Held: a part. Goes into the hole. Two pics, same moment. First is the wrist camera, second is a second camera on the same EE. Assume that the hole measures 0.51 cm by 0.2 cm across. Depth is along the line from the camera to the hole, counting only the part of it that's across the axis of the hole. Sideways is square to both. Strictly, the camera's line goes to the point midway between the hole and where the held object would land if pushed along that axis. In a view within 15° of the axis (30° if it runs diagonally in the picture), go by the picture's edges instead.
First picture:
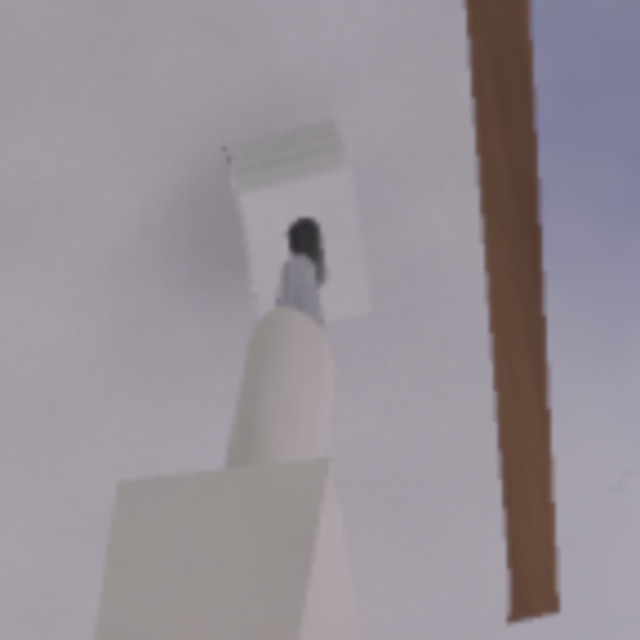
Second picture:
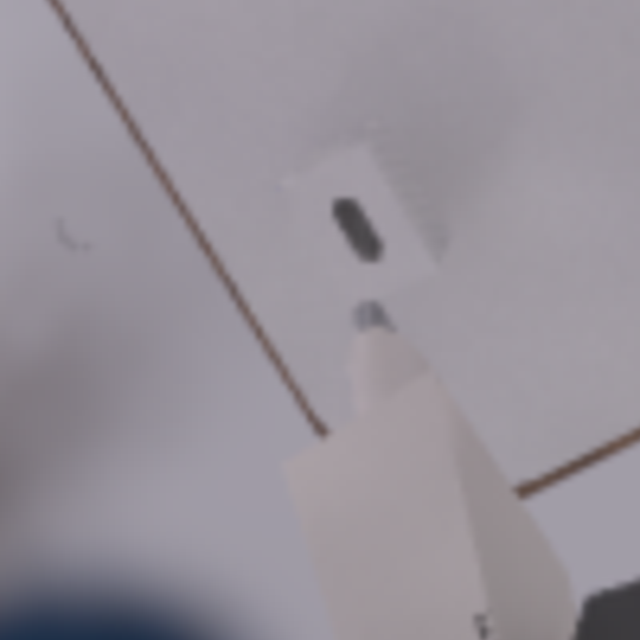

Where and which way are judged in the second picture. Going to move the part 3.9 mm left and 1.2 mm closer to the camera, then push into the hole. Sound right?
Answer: Not yet. Tilt the part's tail end 12 deg left and 8 deg farther from the camera, pivoting on its tip. Then make that move, and guide it straight in.
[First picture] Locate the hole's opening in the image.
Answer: (307, 255)
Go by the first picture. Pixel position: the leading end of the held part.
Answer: (303, 294)
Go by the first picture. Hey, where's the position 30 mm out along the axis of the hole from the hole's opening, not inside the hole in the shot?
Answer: (409, 565)
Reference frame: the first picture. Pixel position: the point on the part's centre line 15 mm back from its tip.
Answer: (278, 443)
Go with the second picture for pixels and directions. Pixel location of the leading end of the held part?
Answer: (381, 331)
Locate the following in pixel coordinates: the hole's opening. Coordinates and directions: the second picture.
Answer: (358, 230)
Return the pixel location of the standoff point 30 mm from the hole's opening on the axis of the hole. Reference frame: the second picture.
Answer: (267, 430)
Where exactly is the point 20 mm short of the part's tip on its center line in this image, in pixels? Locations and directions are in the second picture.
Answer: (413, 460)
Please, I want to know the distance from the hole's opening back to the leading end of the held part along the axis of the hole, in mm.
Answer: 10.2
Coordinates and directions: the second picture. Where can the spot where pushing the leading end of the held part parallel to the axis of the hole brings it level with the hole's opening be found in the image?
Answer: (405, 269)
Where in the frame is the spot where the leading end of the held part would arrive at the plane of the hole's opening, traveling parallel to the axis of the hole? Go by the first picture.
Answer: (274, 203)
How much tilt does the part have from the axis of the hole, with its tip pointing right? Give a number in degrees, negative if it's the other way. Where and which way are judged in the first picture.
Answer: 13
